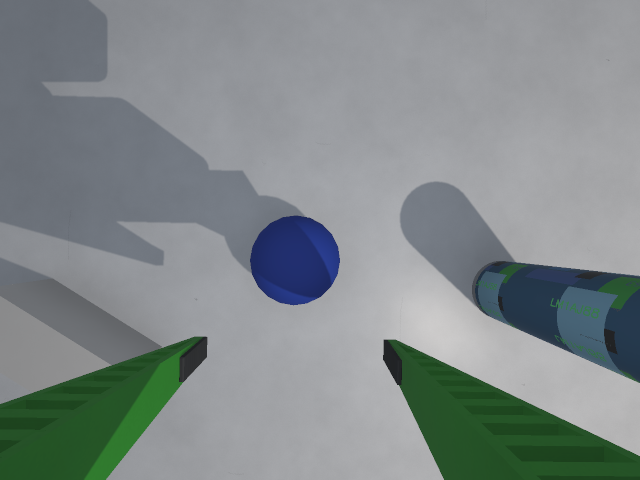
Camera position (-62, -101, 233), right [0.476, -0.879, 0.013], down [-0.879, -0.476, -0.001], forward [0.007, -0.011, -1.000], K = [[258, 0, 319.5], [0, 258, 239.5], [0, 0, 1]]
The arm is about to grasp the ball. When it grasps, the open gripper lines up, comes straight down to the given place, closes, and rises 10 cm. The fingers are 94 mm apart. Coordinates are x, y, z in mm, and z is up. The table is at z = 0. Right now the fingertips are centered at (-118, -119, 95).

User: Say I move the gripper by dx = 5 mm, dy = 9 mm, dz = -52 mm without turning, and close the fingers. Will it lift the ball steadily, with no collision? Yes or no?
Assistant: No
